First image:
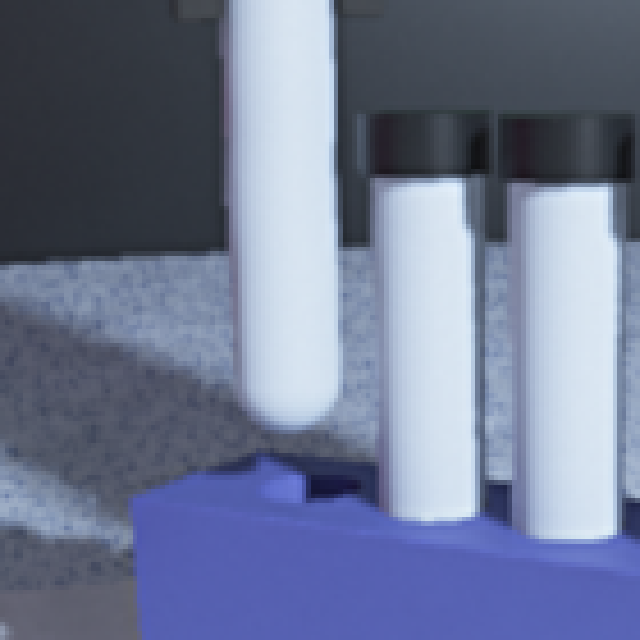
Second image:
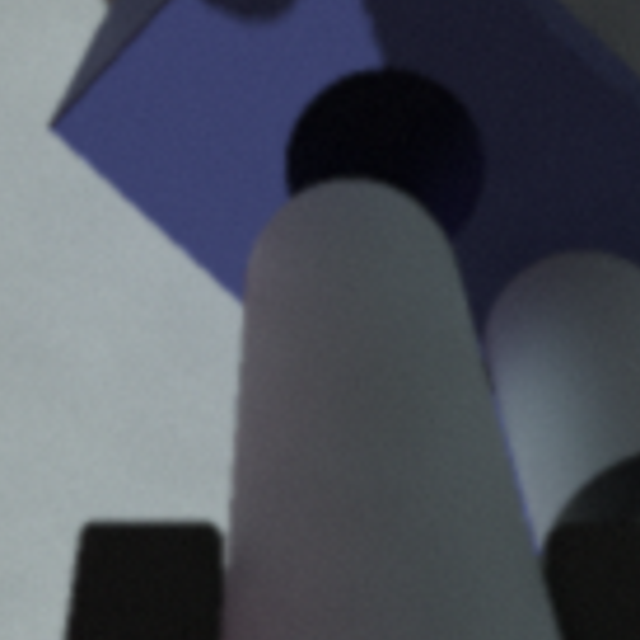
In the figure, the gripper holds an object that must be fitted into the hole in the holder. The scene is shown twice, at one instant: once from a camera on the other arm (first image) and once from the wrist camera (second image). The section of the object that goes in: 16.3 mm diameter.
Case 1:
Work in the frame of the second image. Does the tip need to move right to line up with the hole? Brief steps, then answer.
Tip at [348, 260], hole at [384, 167]
Gap along the axis ≈ 10.8 mm
Pushed straight in, it lands at [345, 226]
Its miss has a component of 39.3 px left
Scale that way ≈ 11.85 px/mm
Offset = 39.3 / 11.85 = 3.3 mm
Answer: yes

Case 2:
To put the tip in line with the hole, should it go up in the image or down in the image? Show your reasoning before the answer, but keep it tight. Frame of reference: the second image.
Tip at [348, 260], hole at [384, 167]
Gap along the axis ≈ 10.8 mm
Pushed straight in, it lands at [345, 226]
Its miss has a component of 59.4 px down in the image
Scale that way ≈ 11.7 px/mm
Offset = 59.4 / 11.7 = 5.1 mm
Answer: up

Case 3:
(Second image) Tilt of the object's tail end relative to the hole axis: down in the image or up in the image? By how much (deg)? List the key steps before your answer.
Tip at [348, 260]
50 mm back along its center line: [372, 492]
If it were straight, that would be at [372, 492]
The difference has a component of 0.0 px up in the image
At about 16.9 px/mm, that's 0.0 / 16.9 = 0.0 mm
Its tail end leans asin(0.0 / 50) = 0° that way
Answer: 0 deg
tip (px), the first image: [289, 430]
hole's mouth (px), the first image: [309, 487]
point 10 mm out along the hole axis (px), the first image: [306, 426]
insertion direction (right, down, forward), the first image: [0.00, 0.94, 0.34]
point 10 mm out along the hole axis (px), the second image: [390, 195]
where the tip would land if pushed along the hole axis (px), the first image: [292, 497]

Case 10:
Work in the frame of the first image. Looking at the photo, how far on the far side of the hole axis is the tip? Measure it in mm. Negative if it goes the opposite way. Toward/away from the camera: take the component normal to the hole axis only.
-5.4

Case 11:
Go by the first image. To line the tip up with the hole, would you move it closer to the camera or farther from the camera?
farther
